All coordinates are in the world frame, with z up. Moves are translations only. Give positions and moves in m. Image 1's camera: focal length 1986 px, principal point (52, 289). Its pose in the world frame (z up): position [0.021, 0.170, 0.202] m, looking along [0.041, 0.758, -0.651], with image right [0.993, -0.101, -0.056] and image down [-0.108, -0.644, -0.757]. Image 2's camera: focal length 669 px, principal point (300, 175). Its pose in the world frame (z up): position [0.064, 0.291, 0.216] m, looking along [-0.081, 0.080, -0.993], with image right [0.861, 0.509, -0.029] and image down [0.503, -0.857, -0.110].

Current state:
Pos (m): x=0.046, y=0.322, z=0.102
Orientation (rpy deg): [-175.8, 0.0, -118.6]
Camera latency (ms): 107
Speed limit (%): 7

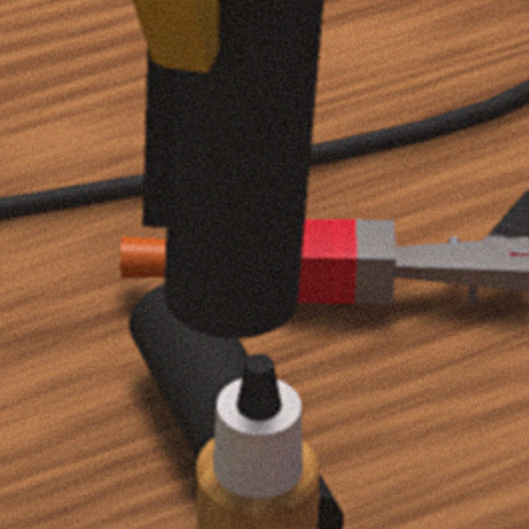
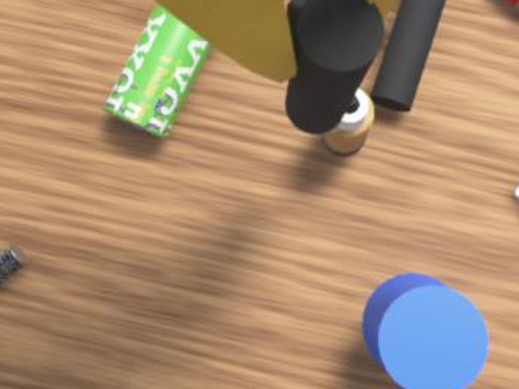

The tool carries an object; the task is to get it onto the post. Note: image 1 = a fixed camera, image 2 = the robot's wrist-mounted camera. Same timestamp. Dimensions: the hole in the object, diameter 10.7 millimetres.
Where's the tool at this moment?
x=0.046, y=0.322, z=0.102
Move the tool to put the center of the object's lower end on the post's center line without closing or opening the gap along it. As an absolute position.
x=0.051, y=0.331, z=0.102
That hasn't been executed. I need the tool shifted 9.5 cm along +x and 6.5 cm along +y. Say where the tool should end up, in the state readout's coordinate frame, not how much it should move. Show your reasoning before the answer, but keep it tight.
Now at x=0.046, y=0.322, z=0.102
Move by x=0.095, y=0.065, z=0.000
x: 0.046 + 0.095 = 0.141
y: 0.322 + 0.065 = 0.387
z: 0.102 + 0.000 = 0.102
Answer: x=0.141, y=0.387, z=0.102
